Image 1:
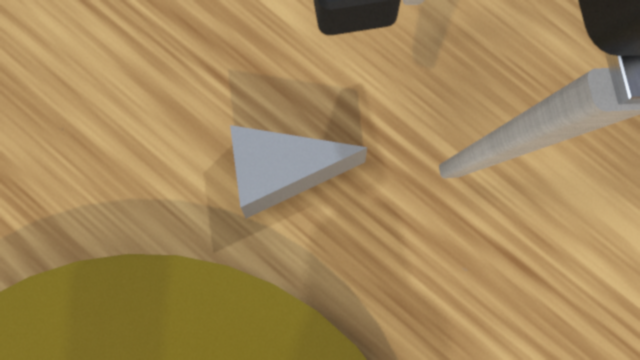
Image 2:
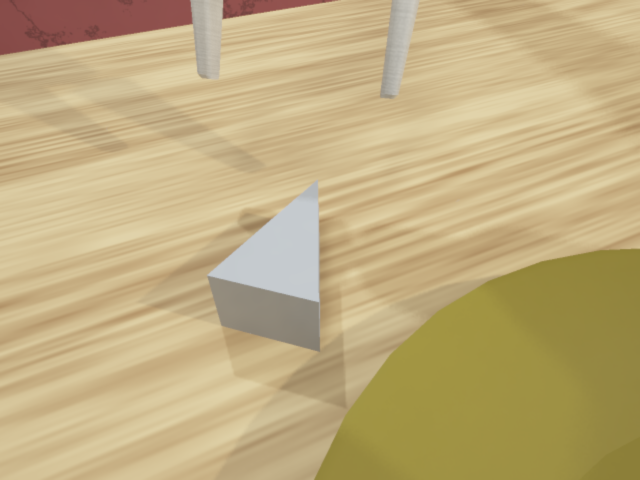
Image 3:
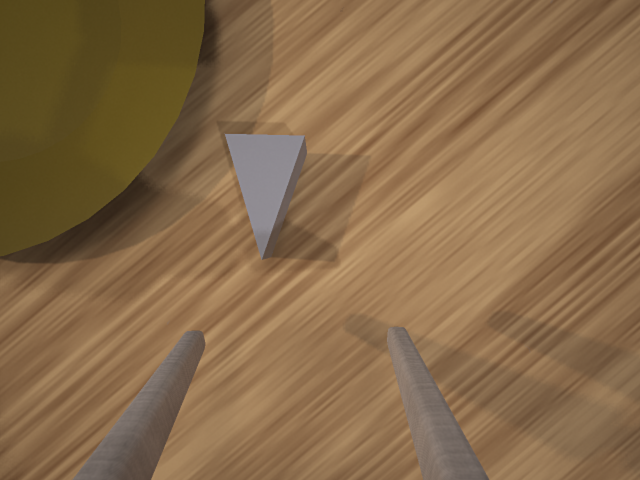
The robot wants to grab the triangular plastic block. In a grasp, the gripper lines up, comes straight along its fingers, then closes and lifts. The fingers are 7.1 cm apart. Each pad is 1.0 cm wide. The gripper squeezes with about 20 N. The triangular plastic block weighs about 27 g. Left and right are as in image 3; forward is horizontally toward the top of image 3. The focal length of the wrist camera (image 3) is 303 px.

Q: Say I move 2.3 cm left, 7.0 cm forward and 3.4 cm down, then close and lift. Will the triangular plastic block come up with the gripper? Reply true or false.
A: true
